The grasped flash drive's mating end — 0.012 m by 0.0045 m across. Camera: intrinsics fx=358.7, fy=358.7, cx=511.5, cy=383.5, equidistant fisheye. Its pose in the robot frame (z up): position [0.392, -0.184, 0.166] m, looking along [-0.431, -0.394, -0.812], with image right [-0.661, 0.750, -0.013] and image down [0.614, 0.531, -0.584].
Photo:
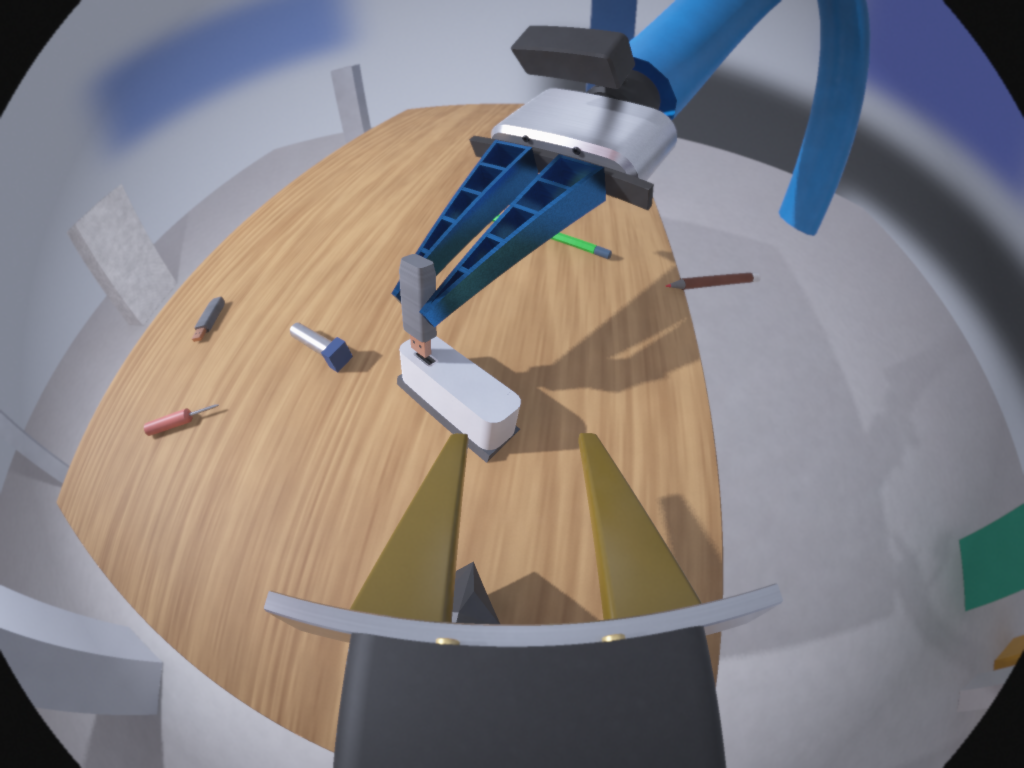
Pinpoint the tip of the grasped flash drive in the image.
(421, 351)
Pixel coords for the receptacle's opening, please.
(425, 357)
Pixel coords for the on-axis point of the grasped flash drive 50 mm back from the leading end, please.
(417, 263)
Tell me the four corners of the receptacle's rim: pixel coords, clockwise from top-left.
(414, 353), (421, 349), (436, 361), (429, 365)
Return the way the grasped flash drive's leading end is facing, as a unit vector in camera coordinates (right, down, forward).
[-0.11, 0.71, 0.69]
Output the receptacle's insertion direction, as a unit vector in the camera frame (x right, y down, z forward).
[-0.13, 0.70, 0.70]
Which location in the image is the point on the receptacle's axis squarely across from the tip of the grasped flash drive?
(425, 353)
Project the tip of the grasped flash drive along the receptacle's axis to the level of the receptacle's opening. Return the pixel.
(421, 355)
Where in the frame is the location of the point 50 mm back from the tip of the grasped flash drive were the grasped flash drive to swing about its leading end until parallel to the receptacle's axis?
(418, 264)
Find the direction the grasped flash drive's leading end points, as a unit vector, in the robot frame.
[0.22, 0.02, -0.98]
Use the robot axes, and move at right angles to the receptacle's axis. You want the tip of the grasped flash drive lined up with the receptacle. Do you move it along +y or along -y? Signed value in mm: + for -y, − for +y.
-3
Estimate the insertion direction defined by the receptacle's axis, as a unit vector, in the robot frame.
[0.22, 0.00, -0.98]
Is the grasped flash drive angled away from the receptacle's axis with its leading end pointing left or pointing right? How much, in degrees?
right, 1 degree
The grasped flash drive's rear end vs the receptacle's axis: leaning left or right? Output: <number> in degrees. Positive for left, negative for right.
1
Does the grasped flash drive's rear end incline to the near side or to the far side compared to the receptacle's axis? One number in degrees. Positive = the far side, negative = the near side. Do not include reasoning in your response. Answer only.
1
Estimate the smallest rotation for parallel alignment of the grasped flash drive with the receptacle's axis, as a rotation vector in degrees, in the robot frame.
[-1, 0, 0]
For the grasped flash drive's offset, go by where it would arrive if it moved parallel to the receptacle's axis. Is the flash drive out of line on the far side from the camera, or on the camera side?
On the far side from the camera, 2 mm.
